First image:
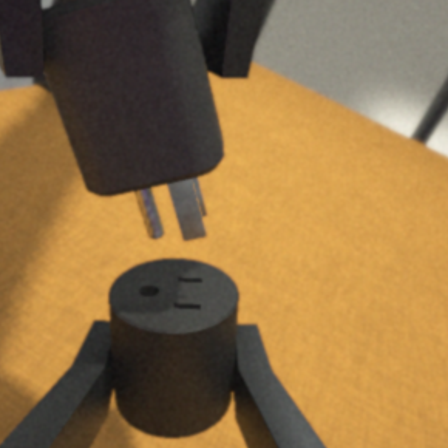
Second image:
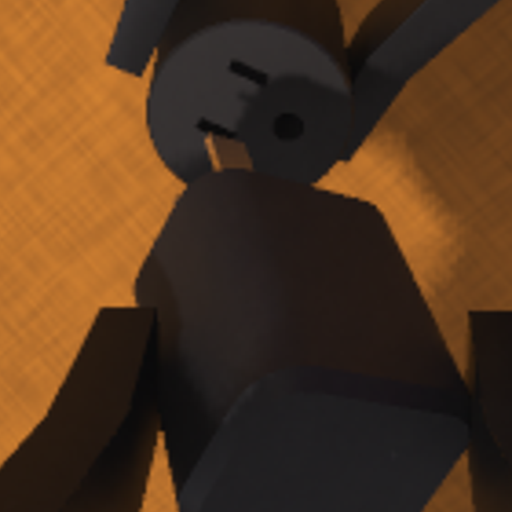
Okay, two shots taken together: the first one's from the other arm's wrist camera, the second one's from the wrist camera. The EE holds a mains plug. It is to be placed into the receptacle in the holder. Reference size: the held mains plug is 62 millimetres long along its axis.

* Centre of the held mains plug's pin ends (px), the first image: (177, 231)
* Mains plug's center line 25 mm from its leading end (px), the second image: (269, 279)
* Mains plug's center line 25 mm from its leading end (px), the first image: (152, 145)
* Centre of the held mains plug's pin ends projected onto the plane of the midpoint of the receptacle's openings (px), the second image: (237, 131)
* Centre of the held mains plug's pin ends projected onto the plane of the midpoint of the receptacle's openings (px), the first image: (177, 282)

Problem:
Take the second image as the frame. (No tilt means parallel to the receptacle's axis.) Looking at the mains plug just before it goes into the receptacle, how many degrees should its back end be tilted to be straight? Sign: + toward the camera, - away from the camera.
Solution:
+7.3°

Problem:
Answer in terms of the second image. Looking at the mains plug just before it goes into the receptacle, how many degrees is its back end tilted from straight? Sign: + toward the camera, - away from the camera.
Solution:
-7.3°
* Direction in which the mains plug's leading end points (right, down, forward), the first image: [0.24, 0.88, 0.40]
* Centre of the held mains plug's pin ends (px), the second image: (235, 178)
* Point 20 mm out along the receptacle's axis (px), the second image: (257, 170)
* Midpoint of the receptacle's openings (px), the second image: (258, 113)

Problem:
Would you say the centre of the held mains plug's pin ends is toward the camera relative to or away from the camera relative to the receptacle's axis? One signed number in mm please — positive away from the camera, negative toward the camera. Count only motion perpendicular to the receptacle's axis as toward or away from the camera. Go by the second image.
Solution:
4

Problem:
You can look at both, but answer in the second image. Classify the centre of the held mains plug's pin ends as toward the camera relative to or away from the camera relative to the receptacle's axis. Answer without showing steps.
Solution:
Away

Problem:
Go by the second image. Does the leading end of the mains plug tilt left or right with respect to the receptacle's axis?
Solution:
Left

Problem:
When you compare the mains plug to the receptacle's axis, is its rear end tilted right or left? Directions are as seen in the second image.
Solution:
Right
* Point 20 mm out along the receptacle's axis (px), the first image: (170, 227)
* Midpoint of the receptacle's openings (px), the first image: (170, 291)

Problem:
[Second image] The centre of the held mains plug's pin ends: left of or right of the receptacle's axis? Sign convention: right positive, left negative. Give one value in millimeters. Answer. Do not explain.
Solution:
-4

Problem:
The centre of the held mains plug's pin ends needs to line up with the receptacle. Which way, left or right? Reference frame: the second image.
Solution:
Right

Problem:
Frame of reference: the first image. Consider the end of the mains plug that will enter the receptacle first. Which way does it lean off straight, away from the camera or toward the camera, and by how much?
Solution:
Toward the camera, 2.1°
